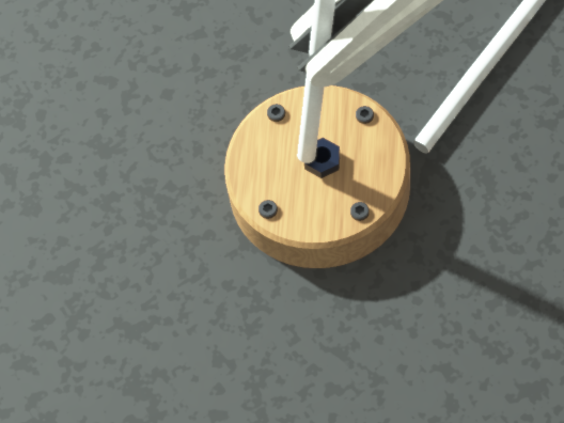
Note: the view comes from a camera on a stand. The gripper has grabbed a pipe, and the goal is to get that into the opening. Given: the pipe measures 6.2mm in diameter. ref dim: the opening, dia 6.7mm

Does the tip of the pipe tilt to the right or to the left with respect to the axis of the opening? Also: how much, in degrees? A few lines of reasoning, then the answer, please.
Tip at (306, 155)
50 mm back along its center line: (316, 69)
If it were straight, that would be at (297, 81)
The difference has a component of 21.2 px to the right
At about 3.12 px/mm, that's 21.2 / 3.12 = 6.8 mm
Its tail end leans asin(6.8 / 50) = 8° that way, so its tip points to the left
Answer: left, 8°

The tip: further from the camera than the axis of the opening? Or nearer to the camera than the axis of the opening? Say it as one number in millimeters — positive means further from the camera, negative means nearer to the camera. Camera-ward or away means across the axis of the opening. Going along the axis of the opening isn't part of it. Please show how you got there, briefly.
Tip at (306, 155), opening at (321, 154)
Gap along the axis ≈ 2.2 mm
Pushed straight in, it lands at (306, 158)
Its miss has a component of 1.9 px nearer to the camera
Scale that way ≈ 2.52 px/mm
Offset = 1.9 / 2.52 = 0.8 mm
Answer: -0.8

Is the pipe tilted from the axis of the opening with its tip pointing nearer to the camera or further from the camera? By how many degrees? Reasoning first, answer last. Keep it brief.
If it were straight, the pipe would be seen about 29° from end-on
It's seen about 34° from end-on
Its tail end leans 34 - 29 = 5° further from the camera, so its tip points nearer to the camera
Answer: nearer, 5°

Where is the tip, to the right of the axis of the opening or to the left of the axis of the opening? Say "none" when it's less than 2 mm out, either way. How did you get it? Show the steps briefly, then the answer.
Tip at (306, 155), opening at (321, 154)
Gap along the axis ≈ 2.2 mm
Pushed straight in, it lands at (306, 158)
Its miss has a component of 15.2 px to the left
Scale that way ≈ 2.87 px/mm
Offset = 15.2 / 2.87 = 5.3 mm
Answer: left
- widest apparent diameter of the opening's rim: 19 px
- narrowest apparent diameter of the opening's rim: 17 px
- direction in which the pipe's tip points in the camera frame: [-0.13, 0.61, 0.78]
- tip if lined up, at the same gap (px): (321, 151)
